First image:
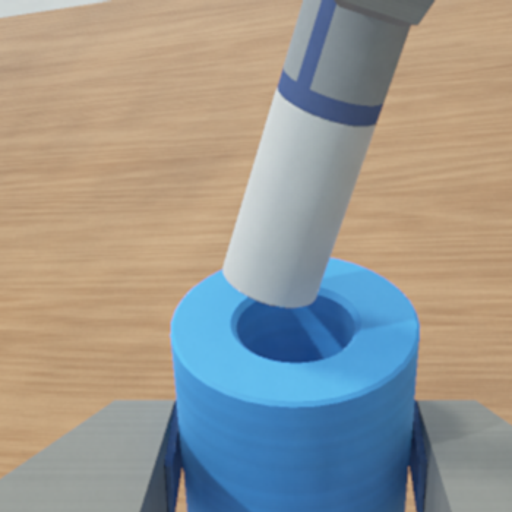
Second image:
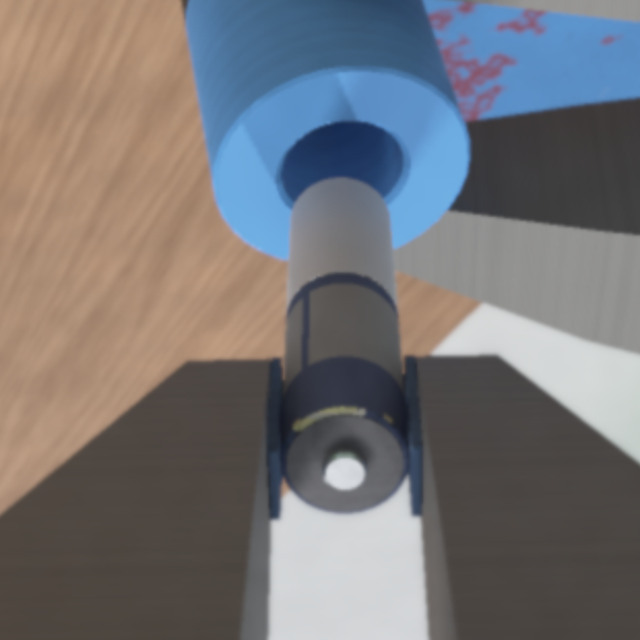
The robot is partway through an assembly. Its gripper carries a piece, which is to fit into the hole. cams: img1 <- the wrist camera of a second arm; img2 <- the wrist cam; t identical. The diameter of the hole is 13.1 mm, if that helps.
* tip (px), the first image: [269, 284]
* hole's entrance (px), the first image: [295, 322]
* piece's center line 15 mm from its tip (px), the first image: [310, 157]
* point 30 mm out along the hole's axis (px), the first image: [294, 63]
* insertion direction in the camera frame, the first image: [-0.02, 0.77, 0.64]
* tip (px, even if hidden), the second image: [340, 222]
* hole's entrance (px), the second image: [343, 173]
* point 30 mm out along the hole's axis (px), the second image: [398, 386]
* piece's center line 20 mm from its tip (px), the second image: [342, 317]
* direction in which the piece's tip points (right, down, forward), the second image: [-0.03, -0.51, 0.86]
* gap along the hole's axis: 4.2 mm
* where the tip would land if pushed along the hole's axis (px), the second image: [333, 195]
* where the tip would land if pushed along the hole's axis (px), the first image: [269, 315]

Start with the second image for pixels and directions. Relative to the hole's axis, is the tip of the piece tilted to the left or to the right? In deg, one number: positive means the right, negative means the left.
6

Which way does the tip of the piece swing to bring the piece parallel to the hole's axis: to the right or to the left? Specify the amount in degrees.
left, 6°

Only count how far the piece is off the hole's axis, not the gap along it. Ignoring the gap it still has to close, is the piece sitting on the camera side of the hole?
No

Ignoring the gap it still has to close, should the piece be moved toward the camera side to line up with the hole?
Yes

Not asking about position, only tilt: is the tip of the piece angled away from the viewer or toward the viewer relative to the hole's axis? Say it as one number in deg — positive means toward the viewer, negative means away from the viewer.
-18

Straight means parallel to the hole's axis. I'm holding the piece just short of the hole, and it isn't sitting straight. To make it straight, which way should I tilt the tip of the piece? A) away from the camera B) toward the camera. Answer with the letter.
B
